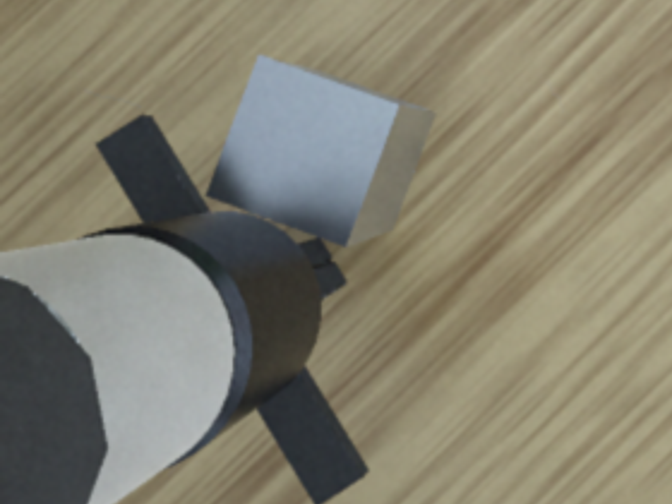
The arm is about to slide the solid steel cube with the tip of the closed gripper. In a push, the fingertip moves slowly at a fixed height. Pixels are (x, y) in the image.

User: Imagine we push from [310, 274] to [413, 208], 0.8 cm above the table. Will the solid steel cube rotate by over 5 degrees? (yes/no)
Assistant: yes
